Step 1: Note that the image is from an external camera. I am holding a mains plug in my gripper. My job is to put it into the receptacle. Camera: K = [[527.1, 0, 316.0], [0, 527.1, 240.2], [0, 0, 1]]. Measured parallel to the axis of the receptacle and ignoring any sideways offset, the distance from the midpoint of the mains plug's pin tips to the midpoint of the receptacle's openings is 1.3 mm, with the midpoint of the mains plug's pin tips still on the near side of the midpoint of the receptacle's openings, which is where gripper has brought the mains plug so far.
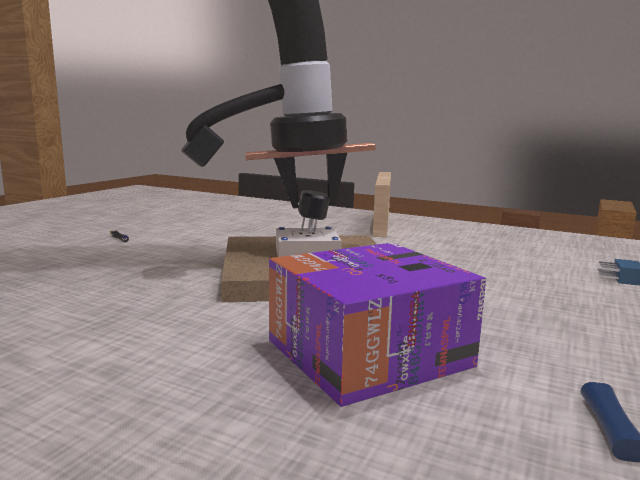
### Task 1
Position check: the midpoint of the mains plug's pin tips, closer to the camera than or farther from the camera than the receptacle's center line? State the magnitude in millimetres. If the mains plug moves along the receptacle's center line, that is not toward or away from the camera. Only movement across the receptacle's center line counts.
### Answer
Can't tell exactly from this view: probably between 5 mm closer and 13 mm farther. I'd look again from closer, or from another side.
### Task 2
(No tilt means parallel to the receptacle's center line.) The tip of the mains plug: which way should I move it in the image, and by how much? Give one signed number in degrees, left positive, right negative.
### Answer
-9°
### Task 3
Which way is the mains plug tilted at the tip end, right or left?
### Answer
Left
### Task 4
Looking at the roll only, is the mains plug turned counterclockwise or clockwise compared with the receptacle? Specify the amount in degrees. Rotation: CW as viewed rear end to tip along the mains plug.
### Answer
Can't tell exactly from this view: somewhere between 13 degrees clockwise and 16 degrees counterclockwise. A closer look or another angle would help.
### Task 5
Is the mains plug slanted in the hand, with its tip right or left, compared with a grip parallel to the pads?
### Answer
left
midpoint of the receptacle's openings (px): (307, 234)
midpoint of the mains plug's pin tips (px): (308, 231)
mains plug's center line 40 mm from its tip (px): (315, 193)
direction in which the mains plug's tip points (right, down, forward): [-0.18, 0.96, 0.21]
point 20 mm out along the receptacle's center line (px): (308, 214)
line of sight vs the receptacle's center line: 77 degrees
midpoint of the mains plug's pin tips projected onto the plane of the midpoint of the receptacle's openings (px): (308, 233)
